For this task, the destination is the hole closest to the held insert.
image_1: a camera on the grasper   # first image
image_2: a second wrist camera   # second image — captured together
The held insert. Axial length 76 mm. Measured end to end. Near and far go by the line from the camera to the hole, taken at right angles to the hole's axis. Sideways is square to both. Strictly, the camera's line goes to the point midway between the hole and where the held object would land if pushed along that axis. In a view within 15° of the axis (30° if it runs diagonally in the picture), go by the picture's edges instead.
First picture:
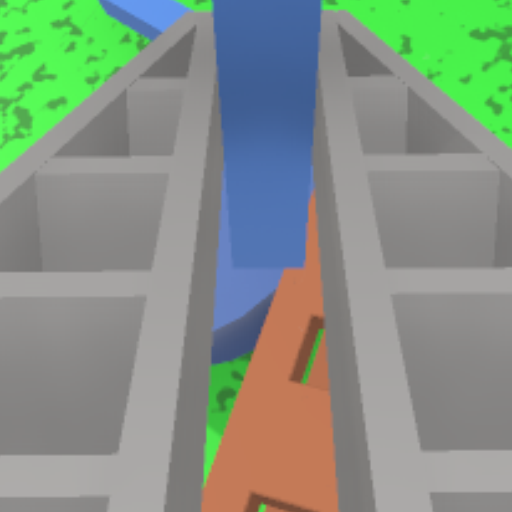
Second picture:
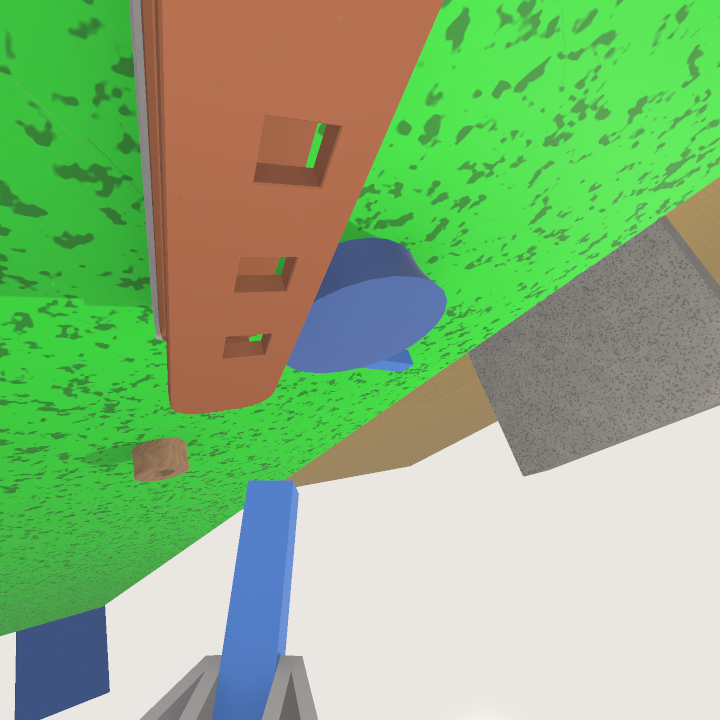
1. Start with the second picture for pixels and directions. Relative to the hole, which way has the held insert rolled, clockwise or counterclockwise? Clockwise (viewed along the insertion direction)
Counterclockwise

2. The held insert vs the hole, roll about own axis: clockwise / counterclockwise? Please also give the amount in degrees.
Counterclockwise, 20 deg

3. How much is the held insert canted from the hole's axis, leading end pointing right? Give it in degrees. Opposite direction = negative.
18

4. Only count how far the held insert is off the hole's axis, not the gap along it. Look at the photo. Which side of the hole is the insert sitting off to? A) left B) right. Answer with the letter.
A

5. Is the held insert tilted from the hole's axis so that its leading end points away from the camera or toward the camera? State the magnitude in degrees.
Away, 7 deg

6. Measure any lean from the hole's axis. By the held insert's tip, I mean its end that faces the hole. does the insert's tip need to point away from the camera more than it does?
no
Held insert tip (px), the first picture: [268, 234]
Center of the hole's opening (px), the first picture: [332, 354]
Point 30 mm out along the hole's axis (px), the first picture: [282, 270]
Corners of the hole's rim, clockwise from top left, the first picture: [311, 315], [374, 328], [354, 395], [289, 379]
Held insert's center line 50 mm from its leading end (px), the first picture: [267, 65]
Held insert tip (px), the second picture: [274, 487]
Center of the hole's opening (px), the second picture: [246, 347]
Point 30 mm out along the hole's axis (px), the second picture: [268, 447]
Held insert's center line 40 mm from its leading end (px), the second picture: [251, 689]
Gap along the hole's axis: 40 mm
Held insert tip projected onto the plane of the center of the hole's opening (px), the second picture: [244, 348]
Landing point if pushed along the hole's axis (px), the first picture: [336, 350]
